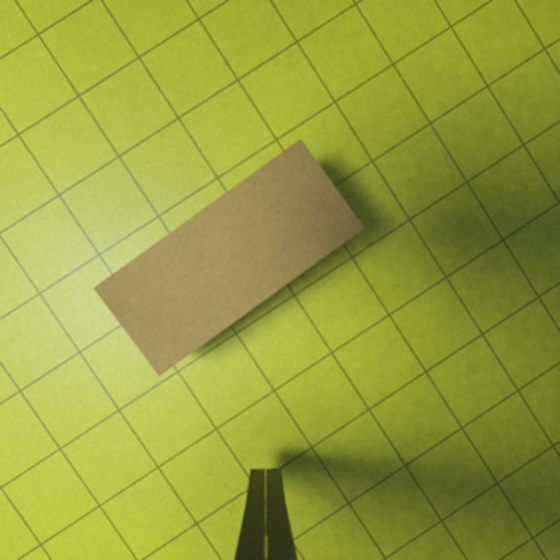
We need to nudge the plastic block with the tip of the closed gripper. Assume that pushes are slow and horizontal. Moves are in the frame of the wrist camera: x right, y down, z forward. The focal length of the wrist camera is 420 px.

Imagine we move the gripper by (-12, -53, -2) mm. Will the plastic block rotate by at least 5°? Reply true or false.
true

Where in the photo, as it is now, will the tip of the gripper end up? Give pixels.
(216, 258)

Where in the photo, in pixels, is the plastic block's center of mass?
(233, 258)

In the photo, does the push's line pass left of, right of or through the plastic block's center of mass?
Left of it
